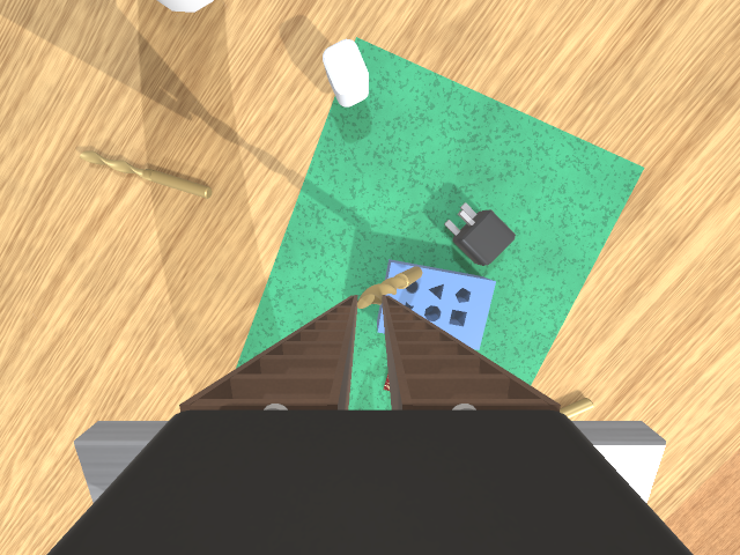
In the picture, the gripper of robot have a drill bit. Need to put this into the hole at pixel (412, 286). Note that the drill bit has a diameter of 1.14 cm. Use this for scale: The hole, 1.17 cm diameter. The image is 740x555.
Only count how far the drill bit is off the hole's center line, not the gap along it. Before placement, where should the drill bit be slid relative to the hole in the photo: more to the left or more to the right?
It should be slid more to the left.
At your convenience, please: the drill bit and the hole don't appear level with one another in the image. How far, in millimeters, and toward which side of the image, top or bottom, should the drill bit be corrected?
Toward the bottom, 14.0 mm
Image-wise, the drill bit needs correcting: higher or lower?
Lower
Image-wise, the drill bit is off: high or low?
High
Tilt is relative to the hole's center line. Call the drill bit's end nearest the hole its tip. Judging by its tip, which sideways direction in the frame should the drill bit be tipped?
Left
